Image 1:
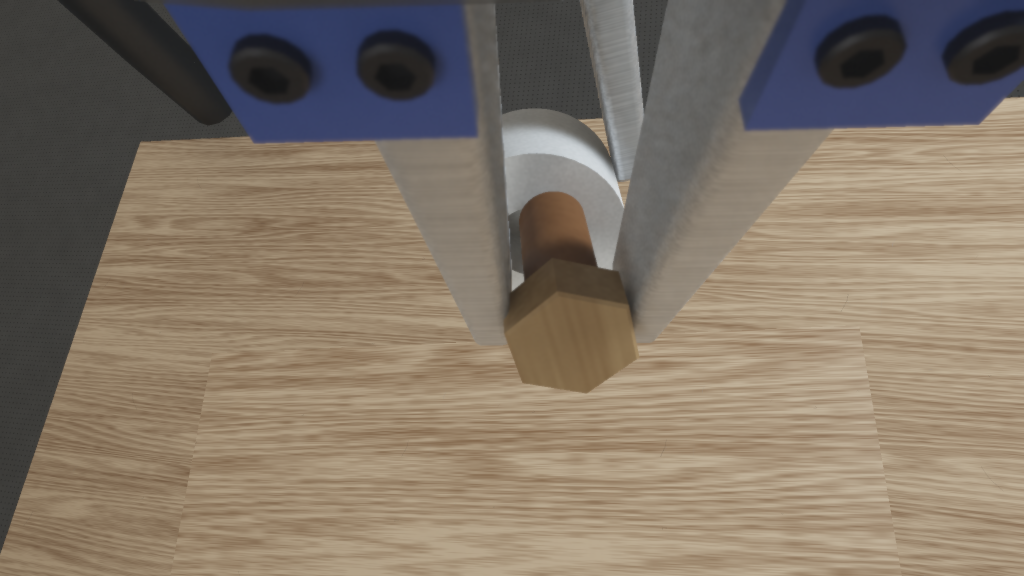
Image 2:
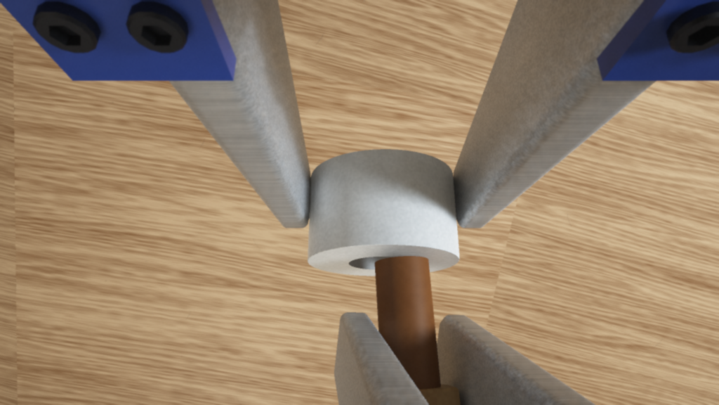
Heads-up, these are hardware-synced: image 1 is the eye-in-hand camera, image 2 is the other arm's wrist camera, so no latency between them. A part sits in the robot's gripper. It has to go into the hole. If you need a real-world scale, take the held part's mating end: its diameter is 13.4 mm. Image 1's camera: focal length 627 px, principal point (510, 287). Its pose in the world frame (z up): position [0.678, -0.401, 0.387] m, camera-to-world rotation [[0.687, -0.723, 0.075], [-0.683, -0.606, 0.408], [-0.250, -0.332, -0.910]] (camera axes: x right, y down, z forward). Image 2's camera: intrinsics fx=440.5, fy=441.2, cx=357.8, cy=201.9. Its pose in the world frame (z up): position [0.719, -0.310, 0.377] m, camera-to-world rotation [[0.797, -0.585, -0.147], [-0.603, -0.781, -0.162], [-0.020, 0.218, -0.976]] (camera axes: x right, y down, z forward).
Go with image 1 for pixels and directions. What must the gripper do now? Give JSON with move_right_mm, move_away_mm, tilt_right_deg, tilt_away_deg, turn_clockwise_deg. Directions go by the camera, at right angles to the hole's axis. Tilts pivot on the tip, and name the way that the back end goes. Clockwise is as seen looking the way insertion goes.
{"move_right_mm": -3.8, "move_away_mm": 5.3, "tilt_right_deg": -3, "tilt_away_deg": 0, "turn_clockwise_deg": 0}
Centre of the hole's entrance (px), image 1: (534, 242)
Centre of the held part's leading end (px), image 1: (551, 220)
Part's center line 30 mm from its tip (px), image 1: (567, 313)
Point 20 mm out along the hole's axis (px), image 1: (536, 301)
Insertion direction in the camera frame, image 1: [0.01, -0.60, 0.80]
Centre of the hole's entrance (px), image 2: (381, 263)
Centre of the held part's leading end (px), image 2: (401, 261)
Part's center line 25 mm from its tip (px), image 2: (409, 369)
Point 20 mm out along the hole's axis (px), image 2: (382, 345)
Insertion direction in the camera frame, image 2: [0.00, -0.94, 0.33]
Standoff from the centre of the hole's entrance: 0.5 mm
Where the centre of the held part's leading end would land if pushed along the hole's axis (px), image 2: (401, 259)
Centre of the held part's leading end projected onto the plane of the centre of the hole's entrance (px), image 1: (551, 219)
